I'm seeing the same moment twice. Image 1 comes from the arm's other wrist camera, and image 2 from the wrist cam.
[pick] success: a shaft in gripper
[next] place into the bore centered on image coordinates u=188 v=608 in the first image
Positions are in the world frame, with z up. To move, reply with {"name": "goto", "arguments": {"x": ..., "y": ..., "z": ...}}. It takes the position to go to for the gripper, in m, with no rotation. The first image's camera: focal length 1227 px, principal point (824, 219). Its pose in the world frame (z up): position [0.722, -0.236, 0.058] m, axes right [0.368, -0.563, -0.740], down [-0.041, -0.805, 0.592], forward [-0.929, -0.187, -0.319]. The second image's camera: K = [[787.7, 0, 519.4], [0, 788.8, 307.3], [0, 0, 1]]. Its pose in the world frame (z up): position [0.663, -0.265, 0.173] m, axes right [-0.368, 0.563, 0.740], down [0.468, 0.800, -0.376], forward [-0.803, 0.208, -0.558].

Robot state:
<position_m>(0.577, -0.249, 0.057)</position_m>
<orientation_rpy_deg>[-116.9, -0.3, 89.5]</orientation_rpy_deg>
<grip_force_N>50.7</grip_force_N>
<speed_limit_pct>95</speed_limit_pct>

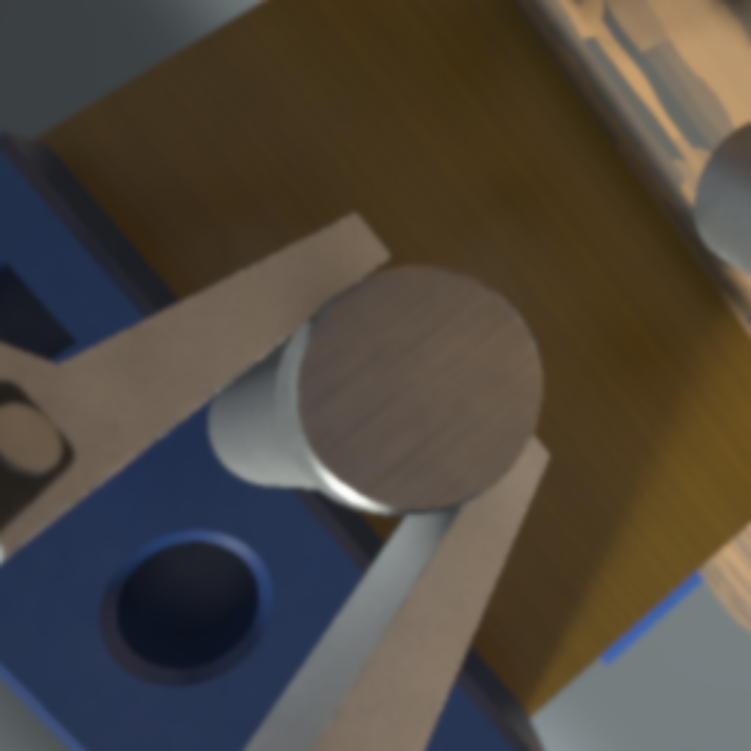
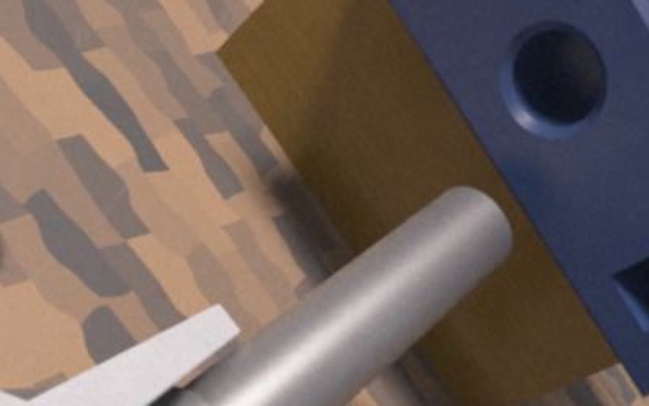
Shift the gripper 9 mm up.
{"name": "goto", "arguments": {"x": 0.577, "y": -0.249, "z": 0.066}}
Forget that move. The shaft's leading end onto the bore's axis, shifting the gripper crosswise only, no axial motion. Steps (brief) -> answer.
Now at (0.577, -0.249, 0.057)
Move by (-0.001, -0.016, 0.028)
x: 0.577 - 0.001 = 0.576
y: -0.249 - 0.016 = -0.265
z: 0.057 + 0.028 = 0.085
Answer: {"name": "goto", "arguments": {"x": 0.576, "y": -0.265, "z": 0.085}}
